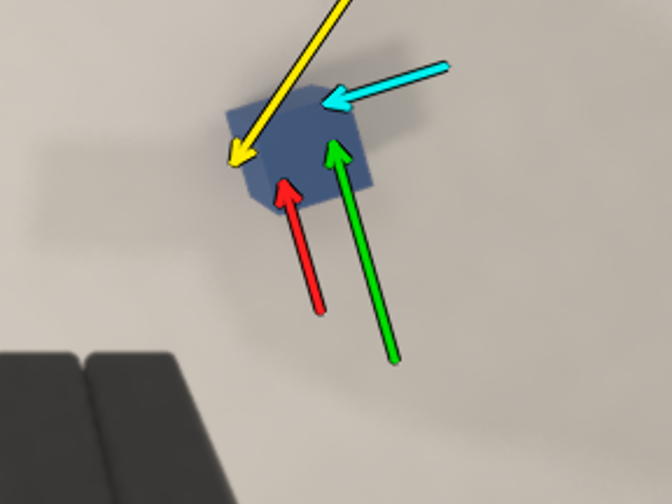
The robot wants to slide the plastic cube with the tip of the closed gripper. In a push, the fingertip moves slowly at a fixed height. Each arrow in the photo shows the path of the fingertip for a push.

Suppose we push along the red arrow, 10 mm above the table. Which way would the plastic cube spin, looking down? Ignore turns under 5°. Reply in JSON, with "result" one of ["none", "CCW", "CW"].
{"result": "CW"}
